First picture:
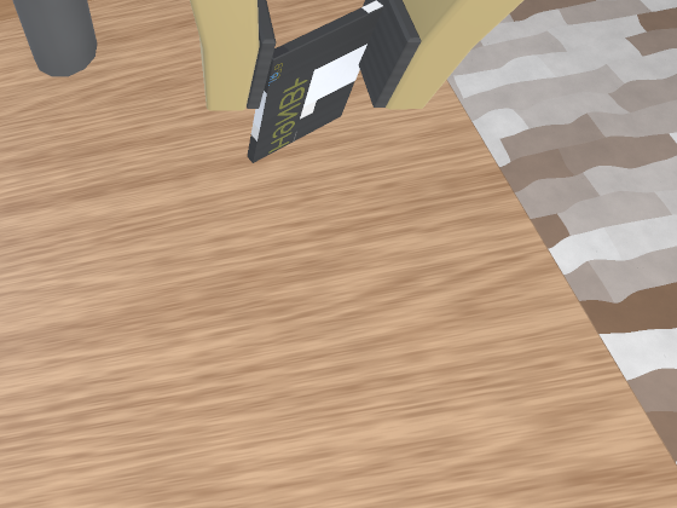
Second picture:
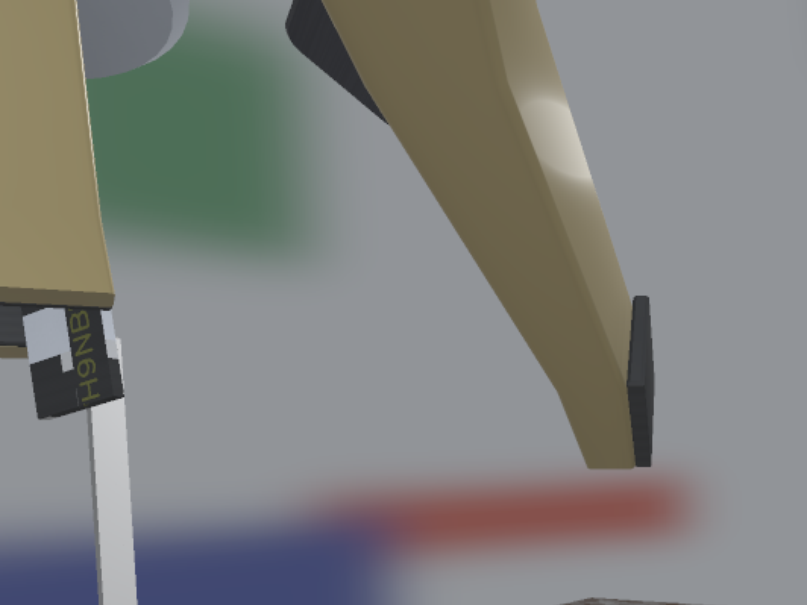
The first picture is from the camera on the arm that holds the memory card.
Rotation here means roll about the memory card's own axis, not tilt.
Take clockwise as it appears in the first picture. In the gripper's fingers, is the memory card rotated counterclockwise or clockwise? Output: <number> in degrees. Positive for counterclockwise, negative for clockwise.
29
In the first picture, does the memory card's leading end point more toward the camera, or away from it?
away
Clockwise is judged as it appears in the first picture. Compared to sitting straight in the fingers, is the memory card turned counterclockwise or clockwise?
counterclockwise
